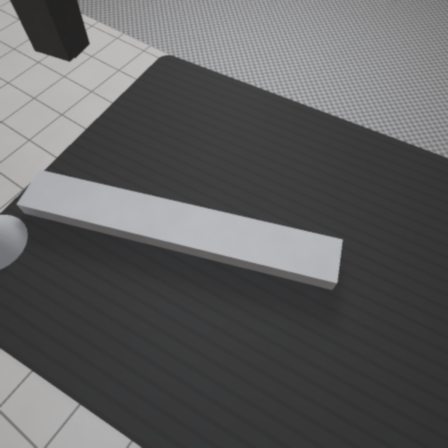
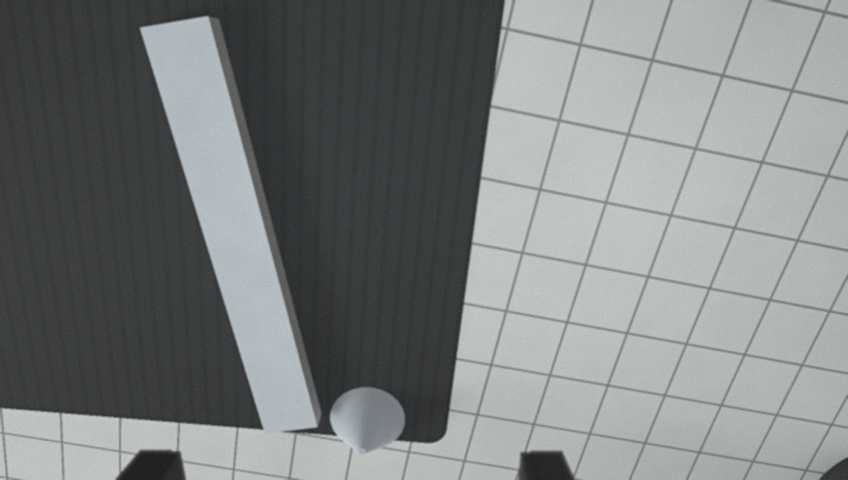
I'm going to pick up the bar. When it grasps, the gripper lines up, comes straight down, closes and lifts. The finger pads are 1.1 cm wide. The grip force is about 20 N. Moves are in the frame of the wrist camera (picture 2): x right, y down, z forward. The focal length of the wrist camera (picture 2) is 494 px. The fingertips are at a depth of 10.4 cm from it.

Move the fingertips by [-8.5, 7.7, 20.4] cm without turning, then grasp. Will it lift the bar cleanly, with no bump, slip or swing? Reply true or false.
false
